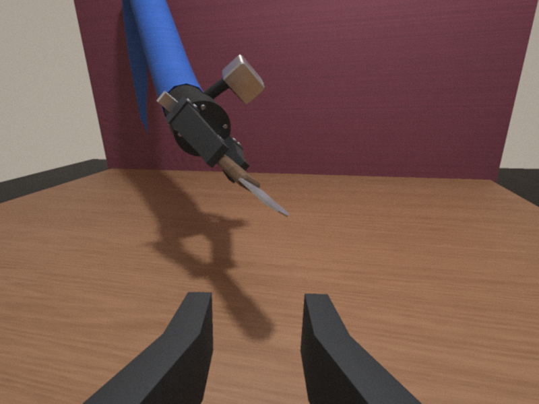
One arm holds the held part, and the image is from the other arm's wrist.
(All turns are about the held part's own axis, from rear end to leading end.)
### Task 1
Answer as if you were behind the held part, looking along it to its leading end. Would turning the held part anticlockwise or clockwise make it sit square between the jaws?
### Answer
Anticlockwise

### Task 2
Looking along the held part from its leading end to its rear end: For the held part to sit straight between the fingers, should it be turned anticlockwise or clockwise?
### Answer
Clockwise

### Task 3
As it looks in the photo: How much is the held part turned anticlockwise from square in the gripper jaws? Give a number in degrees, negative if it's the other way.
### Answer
+6
